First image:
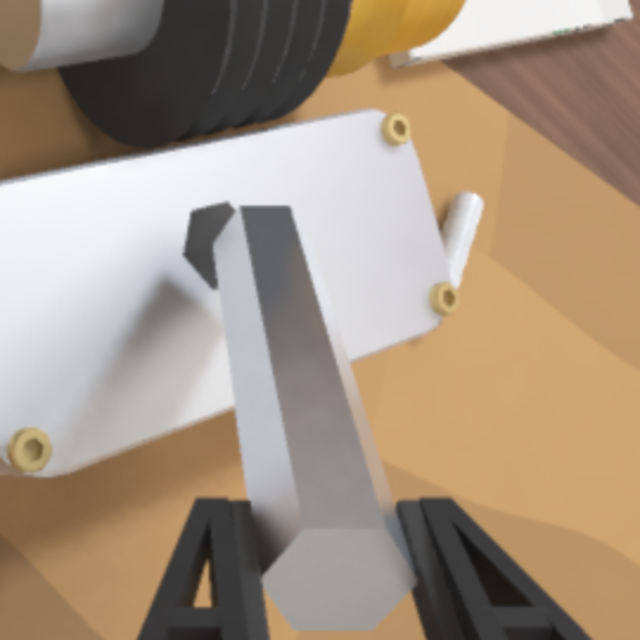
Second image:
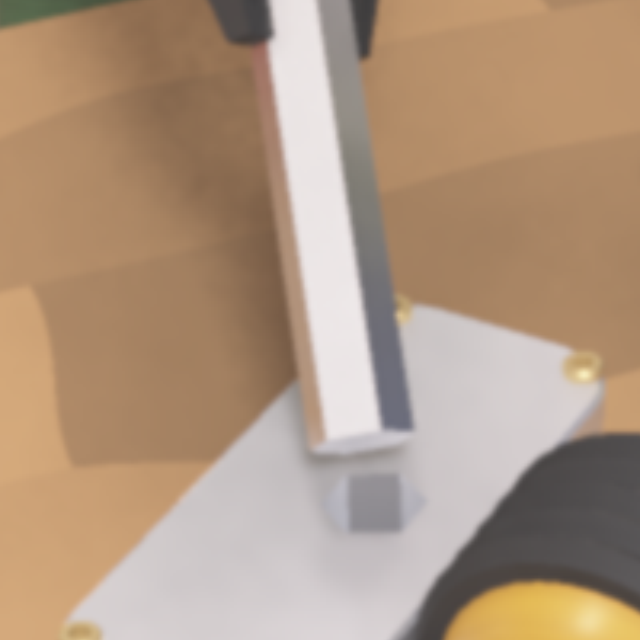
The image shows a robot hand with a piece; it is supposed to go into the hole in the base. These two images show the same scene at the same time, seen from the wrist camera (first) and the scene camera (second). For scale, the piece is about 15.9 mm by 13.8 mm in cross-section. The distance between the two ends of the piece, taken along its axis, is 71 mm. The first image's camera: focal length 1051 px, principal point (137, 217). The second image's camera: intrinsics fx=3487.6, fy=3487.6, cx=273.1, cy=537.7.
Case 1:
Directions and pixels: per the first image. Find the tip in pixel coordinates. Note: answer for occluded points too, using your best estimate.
(262, 244)
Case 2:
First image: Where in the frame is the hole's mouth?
(220, 245)
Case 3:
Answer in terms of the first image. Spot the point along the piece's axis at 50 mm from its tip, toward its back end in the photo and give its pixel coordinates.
(308, 445)
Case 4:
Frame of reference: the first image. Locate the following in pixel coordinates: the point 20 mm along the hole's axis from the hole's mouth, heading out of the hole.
(296, 224)
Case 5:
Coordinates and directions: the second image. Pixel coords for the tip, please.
(362, 442)
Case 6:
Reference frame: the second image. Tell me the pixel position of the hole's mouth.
(374, 503)
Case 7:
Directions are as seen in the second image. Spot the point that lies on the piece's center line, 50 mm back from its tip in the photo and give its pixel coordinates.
(313, 116)
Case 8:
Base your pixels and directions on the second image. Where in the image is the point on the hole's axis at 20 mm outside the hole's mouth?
(370, 395)
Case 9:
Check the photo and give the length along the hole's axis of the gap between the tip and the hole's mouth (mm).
11 mm
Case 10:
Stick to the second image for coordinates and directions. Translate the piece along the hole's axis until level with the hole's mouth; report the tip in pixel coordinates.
(364, 499)
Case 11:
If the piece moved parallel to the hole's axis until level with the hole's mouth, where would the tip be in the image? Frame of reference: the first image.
(223, 254)
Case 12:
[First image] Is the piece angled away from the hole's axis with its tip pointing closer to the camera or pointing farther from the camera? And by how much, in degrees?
farther, 40°
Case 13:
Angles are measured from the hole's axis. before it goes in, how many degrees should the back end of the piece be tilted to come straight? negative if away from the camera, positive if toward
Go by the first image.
-40°
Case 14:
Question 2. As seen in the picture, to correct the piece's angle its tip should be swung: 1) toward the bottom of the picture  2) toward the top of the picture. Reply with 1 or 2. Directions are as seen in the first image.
1
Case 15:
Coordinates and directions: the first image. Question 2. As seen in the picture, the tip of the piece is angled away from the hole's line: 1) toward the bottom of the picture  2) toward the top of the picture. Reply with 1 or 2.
2
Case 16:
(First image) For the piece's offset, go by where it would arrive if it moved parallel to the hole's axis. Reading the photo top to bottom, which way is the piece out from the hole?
Toward the bottom
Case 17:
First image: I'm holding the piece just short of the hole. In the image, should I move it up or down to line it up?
up
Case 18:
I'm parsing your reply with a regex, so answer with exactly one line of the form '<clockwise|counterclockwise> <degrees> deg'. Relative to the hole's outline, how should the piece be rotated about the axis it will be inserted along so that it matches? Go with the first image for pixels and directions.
counterclockwise 7 deg
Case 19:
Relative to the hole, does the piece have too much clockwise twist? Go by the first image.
Yes.
